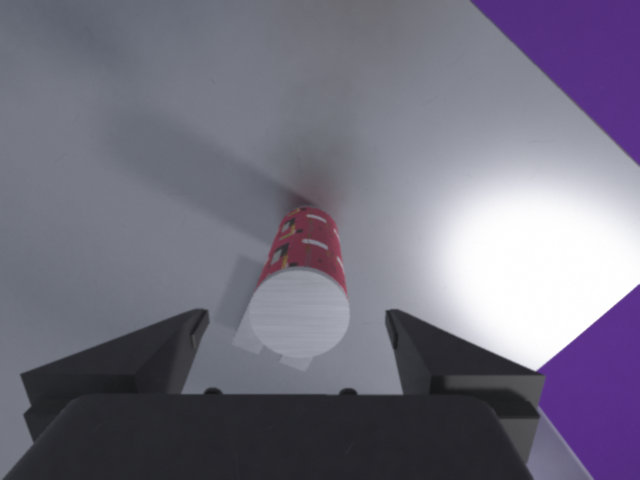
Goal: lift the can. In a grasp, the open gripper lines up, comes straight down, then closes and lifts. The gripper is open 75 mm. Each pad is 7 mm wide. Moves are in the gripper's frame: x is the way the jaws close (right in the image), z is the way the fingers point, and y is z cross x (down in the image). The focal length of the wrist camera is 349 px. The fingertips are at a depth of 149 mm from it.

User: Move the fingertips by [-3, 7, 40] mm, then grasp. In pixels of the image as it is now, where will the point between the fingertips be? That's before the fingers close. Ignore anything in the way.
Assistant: [295, 287]

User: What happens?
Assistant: It's held firmly, and lifts cleanly.

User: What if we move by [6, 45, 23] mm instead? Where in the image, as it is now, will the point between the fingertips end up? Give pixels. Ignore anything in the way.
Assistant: [312, 366]

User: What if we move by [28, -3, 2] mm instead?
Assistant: [362, 308]

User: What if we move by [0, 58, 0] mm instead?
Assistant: [299, 419]

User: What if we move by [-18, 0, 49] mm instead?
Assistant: [270, 268]

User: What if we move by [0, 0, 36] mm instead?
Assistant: [301, 278]

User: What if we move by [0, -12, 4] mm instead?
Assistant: [297, 286]

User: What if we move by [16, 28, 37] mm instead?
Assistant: [332, 323]

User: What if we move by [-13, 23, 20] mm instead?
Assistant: [274, 334]
